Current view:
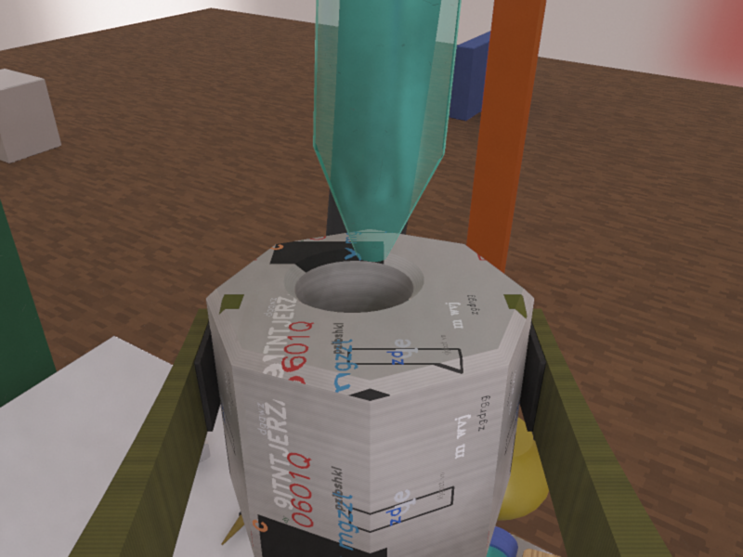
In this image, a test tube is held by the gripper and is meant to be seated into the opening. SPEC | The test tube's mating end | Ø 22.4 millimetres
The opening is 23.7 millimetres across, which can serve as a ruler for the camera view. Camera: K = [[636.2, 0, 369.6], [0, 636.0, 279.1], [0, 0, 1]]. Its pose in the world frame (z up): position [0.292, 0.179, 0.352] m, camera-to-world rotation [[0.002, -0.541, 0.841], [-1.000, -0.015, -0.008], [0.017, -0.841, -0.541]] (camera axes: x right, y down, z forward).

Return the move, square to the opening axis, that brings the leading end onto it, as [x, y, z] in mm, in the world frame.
[5.6, 3.5, -0.6]
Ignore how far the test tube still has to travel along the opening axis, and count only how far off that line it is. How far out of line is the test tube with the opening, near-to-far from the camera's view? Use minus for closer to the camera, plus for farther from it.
-5.6 mm
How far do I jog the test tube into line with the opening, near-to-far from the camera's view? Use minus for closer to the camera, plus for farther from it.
+5.6 mm
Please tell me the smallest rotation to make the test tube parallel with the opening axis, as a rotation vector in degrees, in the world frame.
[-3, -1, 0]
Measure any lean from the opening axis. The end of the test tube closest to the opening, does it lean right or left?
It leans left.
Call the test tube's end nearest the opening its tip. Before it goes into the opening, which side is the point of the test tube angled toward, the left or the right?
It's angled toward the left.
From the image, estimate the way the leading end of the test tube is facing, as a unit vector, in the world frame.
[-0.12, 0.04, -0.99]
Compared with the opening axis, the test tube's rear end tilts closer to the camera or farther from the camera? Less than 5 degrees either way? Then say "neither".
neither
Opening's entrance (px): (354, 277)
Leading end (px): (371, 255)
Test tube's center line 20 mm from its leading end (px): (378, 148)
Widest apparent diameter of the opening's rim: 120 px
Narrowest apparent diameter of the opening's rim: 54 px
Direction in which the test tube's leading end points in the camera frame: [-0.06, 0.90, 0.44]
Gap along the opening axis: 7.4 mm
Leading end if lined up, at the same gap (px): (353, 243)
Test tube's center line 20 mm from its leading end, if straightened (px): (371, 148)
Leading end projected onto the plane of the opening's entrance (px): (371, 291)
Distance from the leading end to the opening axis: 6.6 mm
